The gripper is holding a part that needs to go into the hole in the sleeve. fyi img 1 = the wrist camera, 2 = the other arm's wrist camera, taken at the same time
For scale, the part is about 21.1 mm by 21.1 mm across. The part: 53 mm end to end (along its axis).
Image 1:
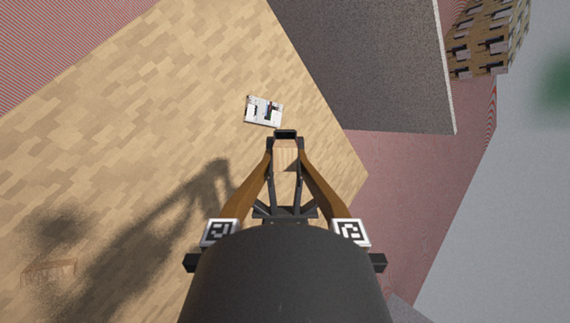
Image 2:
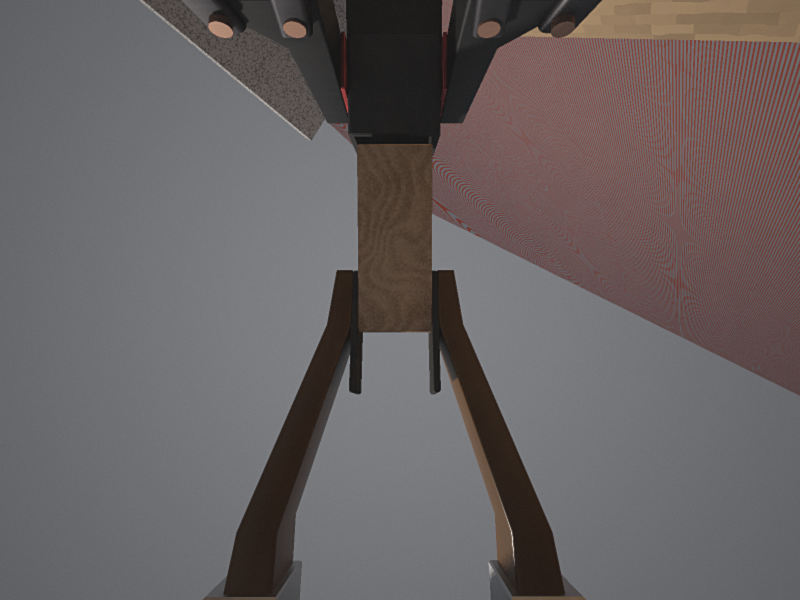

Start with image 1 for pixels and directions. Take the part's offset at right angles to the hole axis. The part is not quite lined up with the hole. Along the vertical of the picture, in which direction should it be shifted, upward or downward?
Upward
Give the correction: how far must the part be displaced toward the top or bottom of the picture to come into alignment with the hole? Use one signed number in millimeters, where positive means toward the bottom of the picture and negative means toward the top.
-7.1 mm
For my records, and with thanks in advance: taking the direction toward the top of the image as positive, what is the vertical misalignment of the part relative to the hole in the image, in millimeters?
-7.1 mm
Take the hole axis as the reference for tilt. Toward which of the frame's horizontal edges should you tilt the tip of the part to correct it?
Toward the bottom edge
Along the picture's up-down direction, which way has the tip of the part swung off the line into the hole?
Upward
